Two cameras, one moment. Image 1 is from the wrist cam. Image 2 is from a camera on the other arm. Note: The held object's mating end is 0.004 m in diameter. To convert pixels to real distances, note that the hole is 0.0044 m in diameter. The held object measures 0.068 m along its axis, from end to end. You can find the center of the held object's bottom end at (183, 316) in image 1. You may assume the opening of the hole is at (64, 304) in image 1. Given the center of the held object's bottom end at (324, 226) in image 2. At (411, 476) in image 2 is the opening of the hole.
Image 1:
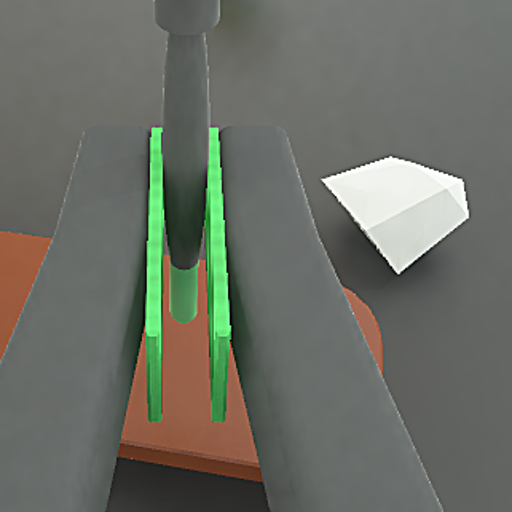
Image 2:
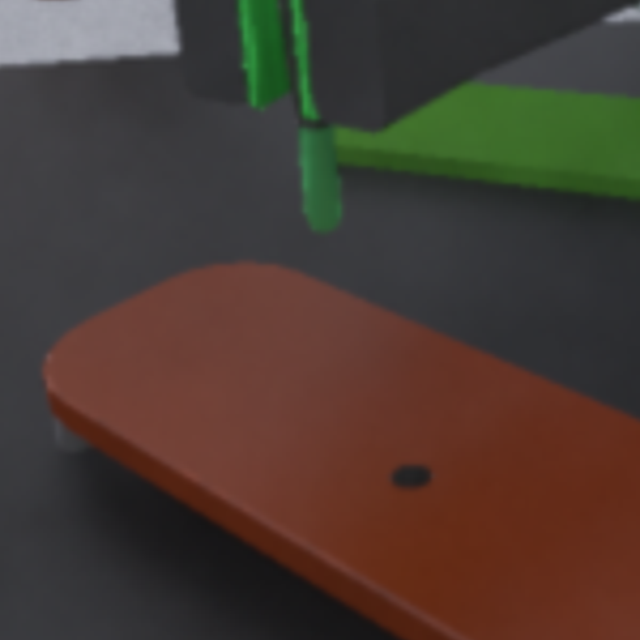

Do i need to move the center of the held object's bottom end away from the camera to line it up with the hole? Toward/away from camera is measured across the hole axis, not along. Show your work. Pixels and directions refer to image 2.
Image 2: tip at (324, 226), hole at (411, 476)
Image 1: tip at (183, 316), hole at (64, 304)
Let g be the gap along the axis, d the offset away from image 2's camera, and s the offset to the right in image 2
s ≈ -6.8 mm
In image 2 it looks 28.4 mm out along the axis: 0.82 g + 0.58 d + 0.01 s = 28.4
In image 1 it looks -4.1 mm out along the axis: 0.64 g - 0.69 d - 0.35 s = -4.1
Solving: g = 17.0 mm, d = 25.1 mm
=> No
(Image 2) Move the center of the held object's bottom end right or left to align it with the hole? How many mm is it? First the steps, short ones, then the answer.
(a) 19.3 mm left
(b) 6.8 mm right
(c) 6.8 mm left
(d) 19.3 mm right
Tip at (324, 226), hole at (411, 476)
Gap along the axis ≈ 17.0 mm
Pushed straight in, it lands at (338, 354)
Its miss has a component of 61.3 px left
Scale that way ≈ 8.97 px/mm
Offset = 61.3 / 8.97 = 6.8 mm
=> b
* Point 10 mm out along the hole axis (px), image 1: (59, 266)
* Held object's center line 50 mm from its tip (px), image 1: (186, 48)
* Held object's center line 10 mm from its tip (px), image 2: (317, 146)
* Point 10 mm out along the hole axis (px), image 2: (404, 394)
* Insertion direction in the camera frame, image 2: [0.11, 0.93, 0.34]
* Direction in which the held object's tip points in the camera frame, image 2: [0.09, 0.94, 0.32]
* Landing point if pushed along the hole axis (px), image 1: (182, 385)
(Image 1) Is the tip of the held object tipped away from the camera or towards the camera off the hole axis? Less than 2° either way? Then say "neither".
neither
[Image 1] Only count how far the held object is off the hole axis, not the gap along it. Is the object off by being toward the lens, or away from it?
Toward the lens, 17.9 mm.
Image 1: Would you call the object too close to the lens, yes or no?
Yes
